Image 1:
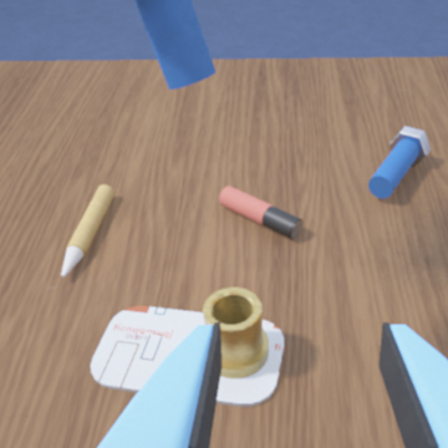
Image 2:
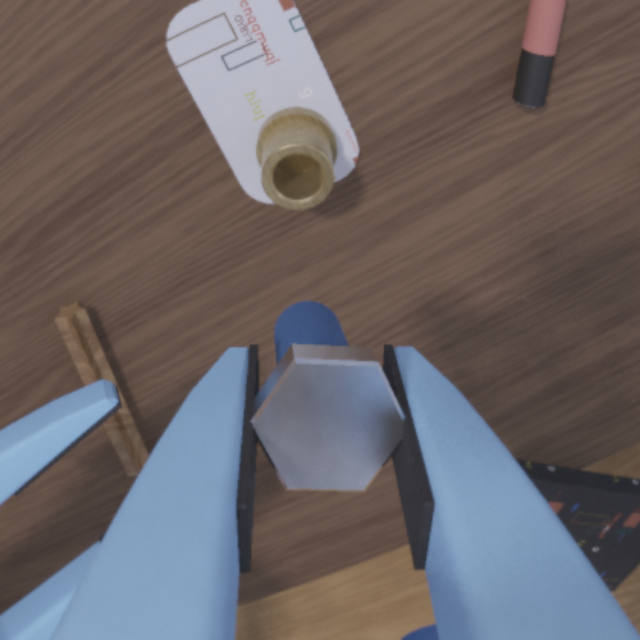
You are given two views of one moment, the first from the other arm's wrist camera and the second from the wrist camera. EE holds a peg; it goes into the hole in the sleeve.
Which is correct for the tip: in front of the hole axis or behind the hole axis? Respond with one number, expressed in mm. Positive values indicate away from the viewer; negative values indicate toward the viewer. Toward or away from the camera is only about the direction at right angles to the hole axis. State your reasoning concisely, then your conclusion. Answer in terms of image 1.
Image 1: tip at x=192, y=80, hole at x=232, y=307
Image 2: tip at x=307, y=333, hole at x=297, y=178
Let g be the gap along the axis, d the offset away from image 1's camera, and s the offset to the right in image 1
s ≈ -4.4 mm
In image 1 it looks 57.8 mm out along the axis: 0.68 g + 0.73 d + 0.01 s = 57.8
In image 2 it looks 28.9 mm out along the axis: 0.43 g - 0.57 d + 0.7 s = 28.9
Solving: g = 80.3 mm, d = 4.5 mm
Answer: 4.5
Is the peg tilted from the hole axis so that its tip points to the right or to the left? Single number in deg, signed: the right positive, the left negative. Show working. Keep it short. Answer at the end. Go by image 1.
Tip at x=192, y=80
10 mm back along its center line: x=177, y=38
If it were straight, that would be at x=187, y=39
The difference has a component of 10.6 px to the left
At about 4.2 px/mm, that's 10.6 / 4.2 = 2.5 mm
Its back end leans asin(2.5 / 10) = 14° that way, so its tip points to the right
Answer: 14
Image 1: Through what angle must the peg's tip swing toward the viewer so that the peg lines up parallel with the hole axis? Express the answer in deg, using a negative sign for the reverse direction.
-16
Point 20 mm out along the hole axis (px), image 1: x=228, y=266
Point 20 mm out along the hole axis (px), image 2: x=299, y=211
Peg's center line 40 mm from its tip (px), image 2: x=327, y=413
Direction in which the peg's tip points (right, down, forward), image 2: [-0.04, -0.24, 0.97]
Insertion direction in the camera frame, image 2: [0.00, -0.59, 0.81]
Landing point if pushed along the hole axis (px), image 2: x=299, y=158
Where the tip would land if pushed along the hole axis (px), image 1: x=218, y=299
